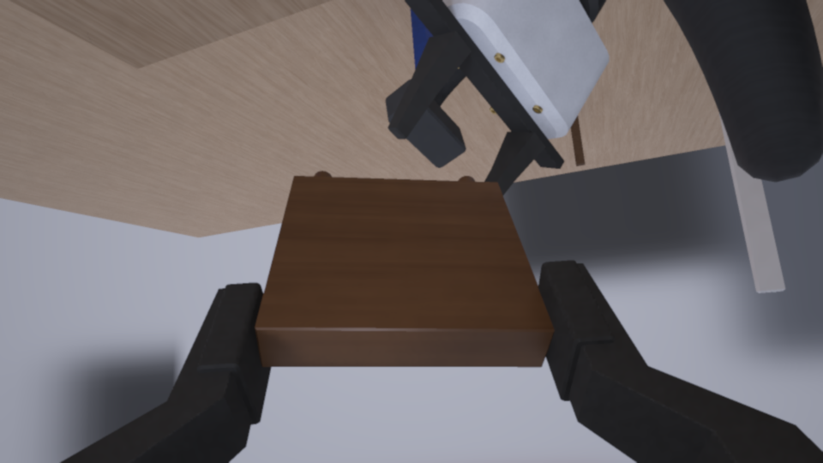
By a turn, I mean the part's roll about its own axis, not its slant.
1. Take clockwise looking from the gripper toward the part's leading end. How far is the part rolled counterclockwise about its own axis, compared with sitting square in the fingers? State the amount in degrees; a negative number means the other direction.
-7

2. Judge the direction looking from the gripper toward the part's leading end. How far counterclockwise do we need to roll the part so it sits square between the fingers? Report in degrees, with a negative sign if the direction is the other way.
+7

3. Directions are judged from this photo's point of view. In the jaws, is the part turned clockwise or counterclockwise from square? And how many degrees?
clockwise, 7 degrees

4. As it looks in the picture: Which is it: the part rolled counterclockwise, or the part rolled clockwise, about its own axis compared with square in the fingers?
clockwise

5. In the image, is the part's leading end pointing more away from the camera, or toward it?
away
